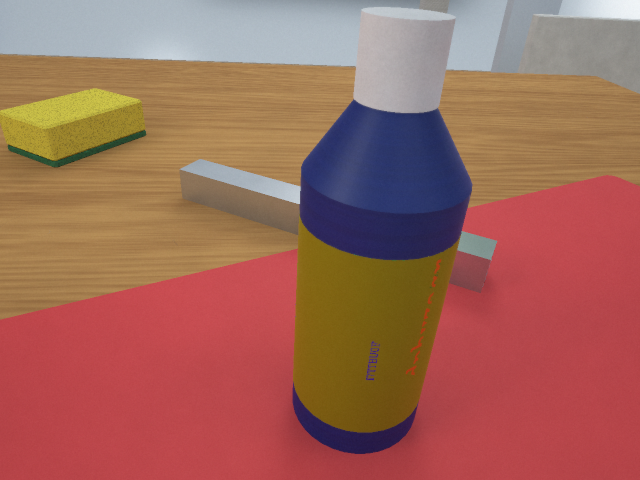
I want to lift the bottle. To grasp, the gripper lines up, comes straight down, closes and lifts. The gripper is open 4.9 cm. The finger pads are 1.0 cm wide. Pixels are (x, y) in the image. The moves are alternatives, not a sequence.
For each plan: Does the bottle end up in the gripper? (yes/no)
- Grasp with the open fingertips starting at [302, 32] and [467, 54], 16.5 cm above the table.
no
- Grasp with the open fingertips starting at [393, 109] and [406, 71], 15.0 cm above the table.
yes
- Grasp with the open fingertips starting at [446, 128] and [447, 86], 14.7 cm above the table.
no
